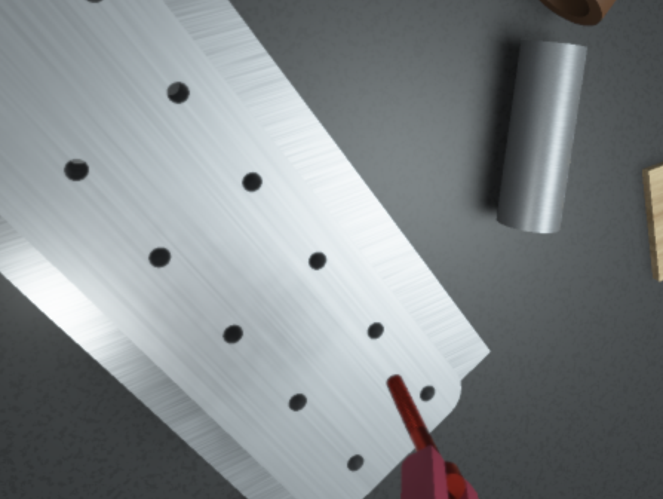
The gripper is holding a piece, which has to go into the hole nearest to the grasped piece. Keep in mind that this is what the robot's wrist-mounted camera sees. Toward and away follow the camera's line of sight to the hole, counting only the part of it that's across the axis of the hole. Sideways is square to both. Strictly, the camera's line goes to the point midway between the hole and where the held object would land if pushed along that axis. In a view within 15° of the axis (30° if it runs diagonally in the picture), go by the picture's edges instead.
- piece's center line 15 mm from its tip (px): x=416, y=428
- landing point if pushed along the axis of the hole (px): x=357, y=337
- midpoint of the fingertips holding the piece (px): x=439, y=470
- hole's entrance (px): x=375, y=330
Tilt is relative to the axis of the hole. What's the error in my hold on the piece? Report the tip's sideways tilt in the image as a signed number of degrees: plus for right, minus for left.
10°
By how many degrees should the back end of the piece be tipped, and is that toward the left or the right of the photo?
10°, toward the right.
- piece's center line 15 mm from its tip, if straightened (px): x=423, y=416
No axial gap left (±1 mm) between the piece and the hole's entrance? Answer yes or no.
no
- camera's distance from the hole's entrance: 17.8 cm
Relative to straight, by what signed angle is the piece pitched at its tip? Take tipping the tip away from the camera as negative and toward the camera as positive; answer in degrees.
+4°
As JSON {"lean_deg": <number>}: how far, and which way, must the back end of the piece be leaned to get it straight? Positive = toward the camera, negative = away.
{"lean_deg": 4}
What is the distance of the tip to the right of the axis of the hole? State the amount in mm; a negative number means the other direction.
-4.5
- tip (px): x=394, y=381
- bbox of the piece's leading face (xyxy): [385, 373, 402, 388]
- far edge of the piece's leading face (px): x=398, y=386
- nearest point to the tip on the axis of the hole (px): x=414, y=372
